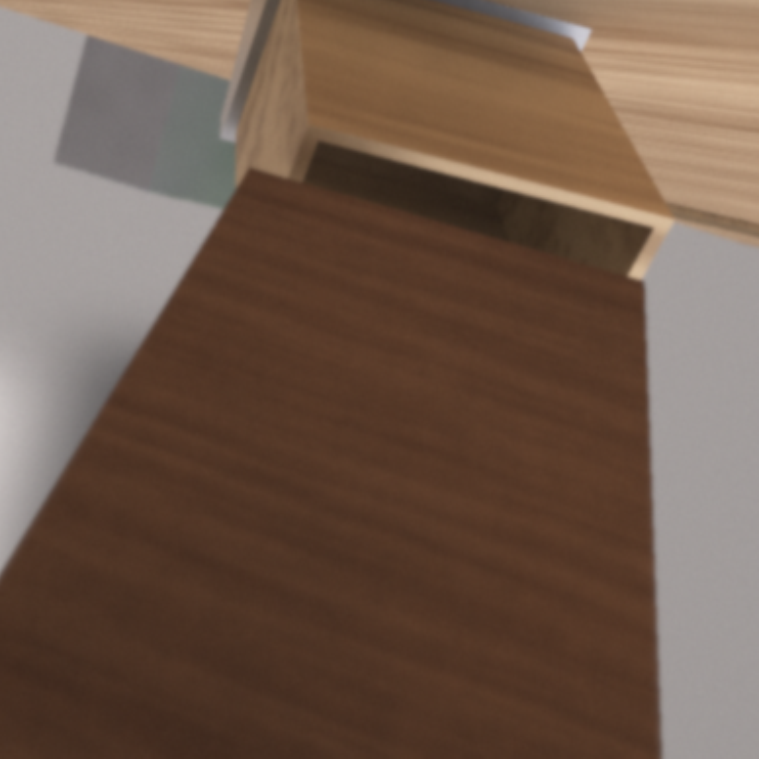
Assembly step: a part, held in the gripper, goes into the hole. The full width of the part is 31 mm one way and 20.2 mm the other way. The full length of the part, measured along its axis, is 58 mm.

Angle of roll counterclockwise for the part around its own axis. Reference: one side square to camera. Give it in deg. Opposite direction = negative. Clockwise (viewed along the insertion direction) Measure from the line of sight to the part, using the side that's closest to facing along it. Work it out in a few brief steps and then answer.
Across its tip, its midline runs from (231, 268) to (606, 384)
Square to the camera, that would run from (231, 267) to (606, 385)
So it's rolled about 0°
Final answer: 0
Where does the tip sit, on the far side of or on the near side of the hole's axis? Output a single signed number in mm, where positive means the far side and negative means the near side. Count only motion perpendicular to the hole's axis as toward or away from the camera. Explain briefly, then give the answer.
Tip at (412, 324), hole at (446, 275)
Gap along the axis ≈ 12.6 mm
Pushed straight in, it lands at (394, 233)
Its miss has a component of 50.6 px to the near side
Scale that way ≈ 8.9 px/mm
Offset = 50.6 / 8.9 = 5.7 mm
Final answer: -5.7
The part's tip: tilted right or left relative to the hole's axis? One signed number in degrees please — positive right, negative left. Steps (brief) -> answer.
Tip at (412, 324)
30 mm back along its center line: (334, 609)
If it were straight, that would be at (475, 658)
The difference has a component of 127.3 px left
At about 17.04 px/mm, that's 127.3 / 17.04 = 7.5 mm
Its back end leans asin(7.5 / 30) = 14° that way, so its tip points right
Final answer: 14
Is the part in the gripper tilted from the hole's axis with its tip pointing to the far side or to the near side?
far side
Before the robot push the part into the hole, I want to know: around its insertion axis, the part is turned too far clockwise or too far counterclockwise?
Too far counterclockwise
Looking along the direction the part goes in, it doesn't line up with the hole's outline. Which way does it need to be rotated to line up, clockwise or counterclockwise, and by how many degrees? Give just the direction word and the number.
clockwise 8
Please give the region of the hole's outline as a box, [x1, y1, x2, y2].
[250, 140, 654, 396]
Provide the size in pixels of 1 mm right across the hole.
11.0
